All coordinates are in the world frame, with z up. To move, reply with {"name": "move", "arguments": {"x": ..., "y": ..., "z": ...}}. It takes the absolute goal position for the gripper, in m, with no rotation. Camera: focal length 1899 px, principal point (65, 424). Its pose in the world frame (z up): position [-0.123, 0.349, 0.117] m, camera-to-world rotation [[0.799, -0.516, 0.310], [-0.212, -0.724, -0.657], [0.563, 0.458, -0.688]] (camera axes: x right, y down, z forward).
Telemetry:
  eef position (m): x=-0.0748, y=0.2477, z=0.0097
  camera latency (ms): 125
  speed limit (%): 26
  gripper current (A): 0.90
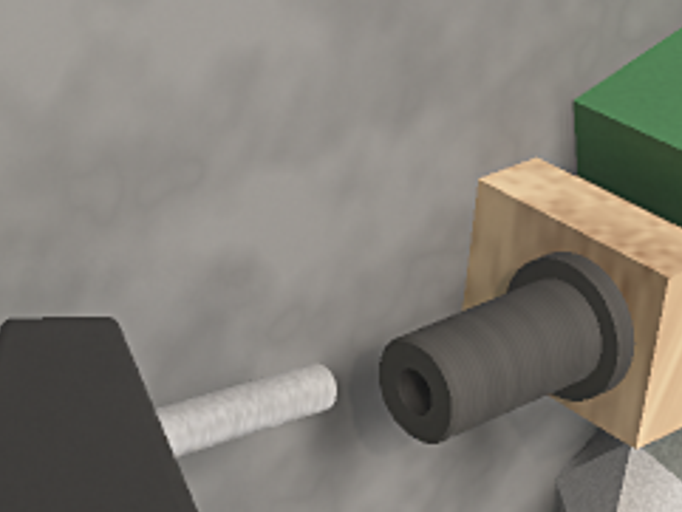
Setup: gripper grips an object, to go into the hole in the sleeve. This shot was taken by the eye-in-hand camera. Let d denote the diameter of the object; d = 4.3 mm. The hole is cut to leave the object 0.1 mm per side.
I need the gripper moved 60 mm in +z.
{"name": "move", "arguments": {"x": -0.0748, "y": 0.2477, "z": 0.0697}}
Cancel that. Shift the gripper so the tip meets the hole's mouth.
{"name": "move", "arguments": {"x": -0.0660, "y": 0.2423, "z": 0.0119}}
